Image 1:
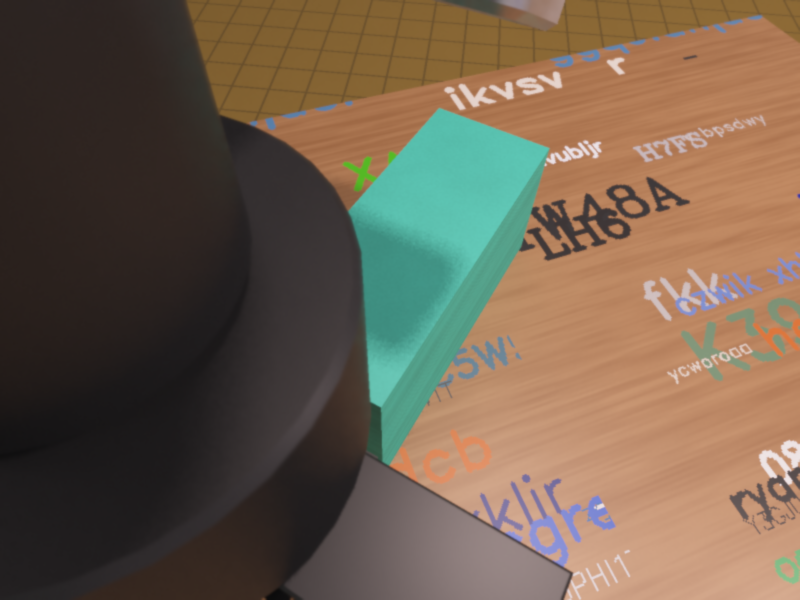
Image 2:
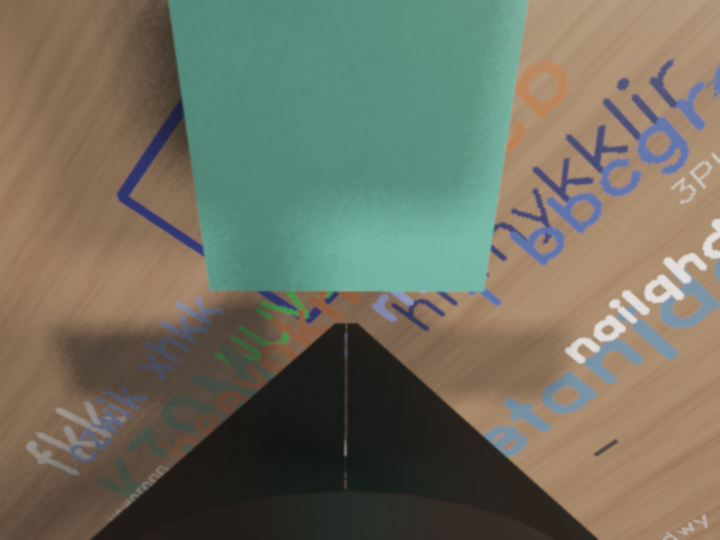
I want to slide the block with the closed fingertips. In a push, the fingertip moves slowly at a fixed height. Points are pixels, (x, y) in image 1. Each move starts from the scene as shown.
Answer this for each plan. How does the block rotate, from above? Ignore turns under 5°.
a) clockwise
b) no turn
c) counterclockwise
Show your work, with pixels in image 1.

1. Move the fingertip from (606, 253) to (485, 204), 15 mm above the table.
Center of mass: (413, 279)
Looking along the push, its line passes 50 mm right of the center of mass.
Pushing on the right turns it counterclockwise.
Answer: c

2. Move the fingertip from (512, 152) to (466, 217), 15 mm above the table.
Center of mass: (413, 279)
The line of the push goes through the center of mass.
That leaves almost no lever to turn it.
Answer: b

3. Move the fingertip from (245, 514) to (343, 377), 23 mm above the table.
Center of mass: (413, 279)
The line of the push goes through the center of mass.
That leaves almost no lever to turn it.
Answer: b
